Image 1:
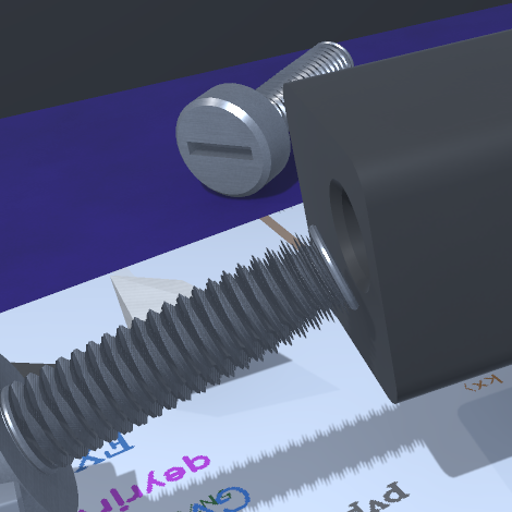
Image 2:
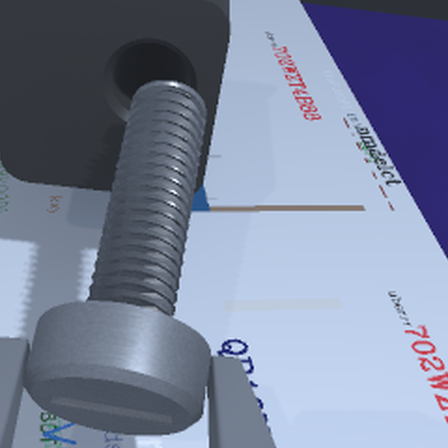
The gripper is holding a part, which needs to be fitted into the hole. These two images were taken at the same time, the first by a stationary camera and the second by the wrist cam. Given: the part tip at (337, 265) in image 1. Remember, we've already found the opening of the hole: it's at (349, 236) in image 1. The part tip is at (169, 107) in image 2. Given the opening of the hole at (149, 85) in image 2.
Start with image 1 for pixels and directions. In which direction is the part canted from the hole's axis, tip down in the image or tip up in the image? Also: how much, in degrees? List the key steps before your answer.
Tip at (337, 265)
50 mm back along its center line: (108, 387)
If it were straight, that would be at (82, 340)
The difference has a component of 54.3 px down in the image
At about 5.23 px/mm, that's 54.3 / 5.23 = 10.4 mm
Its rear end leans asin(10.4 / 50) = 12° that way, so its tip points up in the image
So: 12° up

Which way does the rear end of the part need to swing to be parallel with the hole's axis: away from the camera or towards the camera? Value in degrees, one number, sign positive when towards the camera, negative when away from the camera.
12

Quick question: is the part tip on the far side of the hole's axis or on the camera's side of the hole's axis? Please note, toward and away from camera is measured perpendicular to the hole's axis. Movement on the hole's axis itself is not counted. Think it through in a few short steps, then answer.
Image 1: tip at (337, 265), hole at (349, 236)
Image 2: tip at (169, 107), hole at (149, 85)
Let g be the gap along the axis, d the offset away from image 1's camera, and s the offset downward in image 1
s ≈ 5.1 mm
In image 1 it looks 3.9 mm out along the axis: 0.98 g + 0.2 d = 3.9
In image 2 it looks 5.7 mm across the axis (right is positive): -0.86 d + 0.51 s = 5.7
Solving: g = 4.7 mm, d = -3.6 mm
So: Camera's side

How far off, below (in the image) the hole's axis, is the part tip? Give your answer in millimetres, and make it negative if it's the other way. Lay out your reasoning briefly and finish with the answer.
Tip at (337, 265), hole at (349, 236)
Gap along the axis ≈ 4.7 mm
Pushed straight in, it lands at (359, 259)
Its miss has a component of 25.0 px down in the image
Scale that way ≈ 4.92 px/mm
Offset = 25.0 / 4.92 = 5.1 mm
So: 5.1

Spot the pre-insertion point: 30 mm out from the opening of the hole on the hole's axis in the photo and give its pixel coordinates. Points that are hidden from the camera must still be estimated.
(203, 277)

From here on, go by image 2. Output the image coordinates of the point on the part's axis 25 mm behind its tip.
(154, 186)

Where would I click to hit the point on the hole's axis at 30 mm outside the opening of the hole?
(141, 153)

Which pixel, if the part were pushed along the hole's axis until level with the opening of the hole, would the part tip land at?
(170, 98)

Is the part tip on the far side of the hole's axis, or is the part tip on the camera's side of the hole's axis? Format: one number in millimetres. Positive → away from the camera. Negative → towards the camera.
2.7

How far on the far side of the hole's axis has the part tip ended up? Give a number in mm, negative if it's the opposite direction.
2.7

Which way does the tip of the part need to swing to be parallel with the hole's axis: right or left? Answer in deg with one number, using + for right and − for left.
-4

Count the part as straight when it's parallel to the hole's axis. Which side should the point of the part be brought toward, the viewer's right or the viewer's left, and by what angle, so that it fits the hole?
The viewer's left, 4°

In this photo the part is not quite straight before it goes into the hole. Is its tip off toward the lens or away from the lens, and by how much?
Toward the lens, 16°

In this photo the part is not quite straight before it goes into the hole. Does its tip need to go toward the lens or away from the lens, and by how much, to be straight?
Away from the lens, 16°
